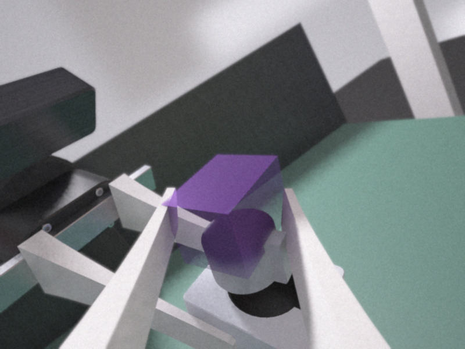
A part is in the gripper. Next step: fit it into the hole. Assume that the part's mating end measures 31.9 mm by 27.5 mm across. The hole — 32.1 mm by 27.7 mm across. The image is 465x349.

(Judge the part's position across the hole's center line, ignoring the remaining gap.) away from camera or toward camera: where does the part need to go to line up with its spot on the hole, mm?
toward camera, 4.3 mm
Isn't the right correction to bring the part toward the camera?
Yes
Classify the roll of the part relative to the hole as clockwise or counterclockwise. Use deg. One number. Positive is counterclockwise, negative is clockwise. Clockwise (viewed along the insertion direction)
2.2
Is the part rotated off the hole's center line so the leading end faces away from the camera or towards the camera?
towards
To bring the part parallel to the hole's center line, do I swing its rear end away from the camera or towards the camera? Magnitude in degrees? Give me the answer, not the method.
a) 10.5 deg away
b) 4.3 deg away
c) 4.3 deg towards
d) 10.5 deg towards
c
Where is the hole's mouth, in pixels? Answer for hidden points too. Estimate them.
(264, 283)
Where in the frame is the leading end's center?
(248, 267)
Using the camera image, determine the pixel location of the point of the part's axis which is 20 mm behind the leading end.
(236, 226)
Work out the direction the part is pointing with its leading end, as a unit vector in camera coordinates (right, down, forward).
[0.24, 0.86, 0.45]
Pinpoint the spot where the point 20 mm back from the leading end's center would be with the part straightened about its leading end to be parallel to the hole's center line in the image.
(244, 227)
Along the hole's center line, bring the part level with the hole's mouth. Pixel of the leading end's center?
(249, 275)
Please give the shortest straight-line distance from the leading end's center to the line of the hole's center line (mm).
7.3
